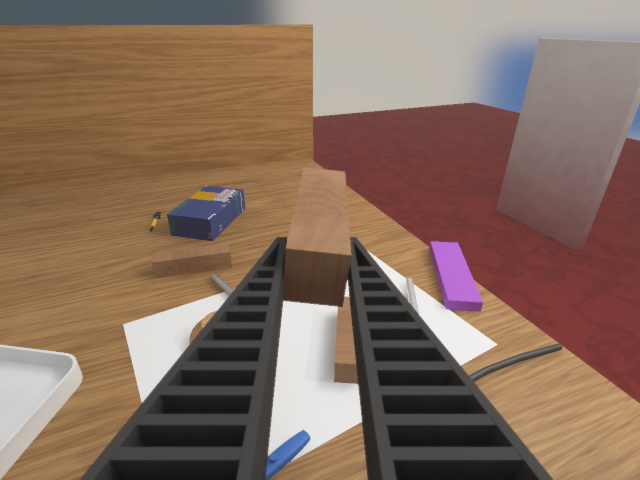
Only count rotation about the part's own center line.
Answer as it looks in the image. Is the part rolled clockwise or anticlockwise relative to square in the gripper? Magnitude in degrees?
clockwise, 6°
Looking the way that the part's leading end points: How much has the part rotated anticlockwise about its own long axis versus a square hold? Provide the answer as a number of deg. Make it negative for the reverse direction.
-6
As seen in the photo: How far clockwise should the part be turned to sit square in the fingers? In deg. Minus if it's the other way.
-6
